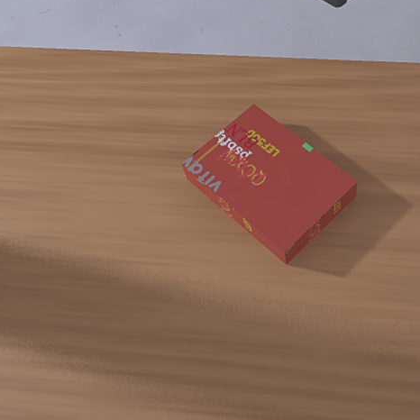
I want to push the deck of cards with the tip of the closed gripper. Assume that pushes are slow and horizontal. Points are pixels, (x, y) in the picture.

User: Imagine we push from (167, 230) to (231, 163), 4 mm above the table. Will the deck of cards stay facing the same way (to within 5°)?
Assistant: No
